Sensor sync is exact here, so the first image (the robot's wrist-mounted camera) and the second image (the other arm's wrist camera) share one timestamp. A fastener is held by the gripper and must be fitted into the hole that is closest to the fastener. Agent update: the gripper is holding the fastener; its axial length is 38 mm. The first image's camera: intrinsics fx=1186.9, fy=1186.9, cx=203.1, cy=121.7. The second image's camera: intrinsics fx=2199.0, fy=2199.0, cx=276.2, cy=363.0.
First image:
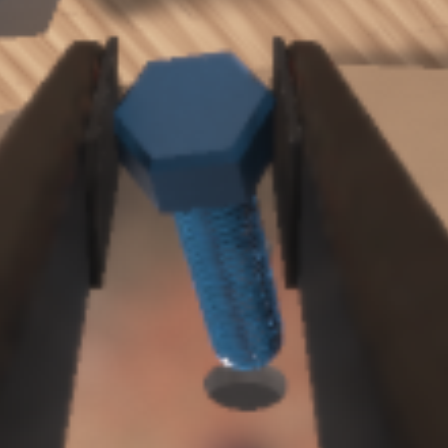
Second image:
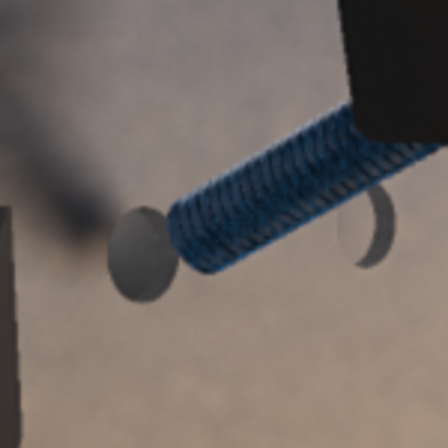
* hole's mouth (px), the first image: [245, 384]
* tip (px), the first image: [247, 338]
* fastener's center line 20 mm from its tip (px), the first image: [220, 229]
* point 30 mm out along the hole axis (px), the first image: [250, 136]
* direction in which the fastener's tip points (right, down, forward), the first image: [0.16, 0.65, 0.75]
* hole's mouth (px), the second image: [143, 255]
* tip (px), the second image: [194, 238]
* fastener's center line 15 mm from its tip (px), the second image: [313, 170]
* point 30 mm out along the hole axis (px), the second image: [377, 268]
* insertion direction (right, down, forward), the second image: [-0.71, -0.07, 0.70]
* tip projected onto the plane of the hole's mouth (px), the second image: [142, 235]
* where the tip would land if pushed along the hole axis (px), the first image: [246, 395]
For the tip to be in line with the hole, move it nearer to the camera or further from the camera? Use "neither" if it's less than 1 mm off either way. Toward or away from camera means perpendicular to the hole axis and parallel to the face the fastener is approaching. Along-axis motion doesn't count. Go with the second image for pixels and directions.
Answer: neither
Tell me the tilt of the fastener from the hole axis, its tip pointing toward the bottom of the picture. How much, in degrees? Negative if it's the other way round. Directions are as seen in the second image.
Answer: 26
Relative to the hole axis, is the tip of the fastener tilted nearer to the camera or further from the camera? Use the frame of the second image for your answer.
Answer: nearer
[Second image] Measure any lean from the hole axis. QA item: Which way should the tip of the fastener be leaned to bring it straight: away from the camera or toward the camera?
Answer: The tip should be leaned 6° away from the camera.
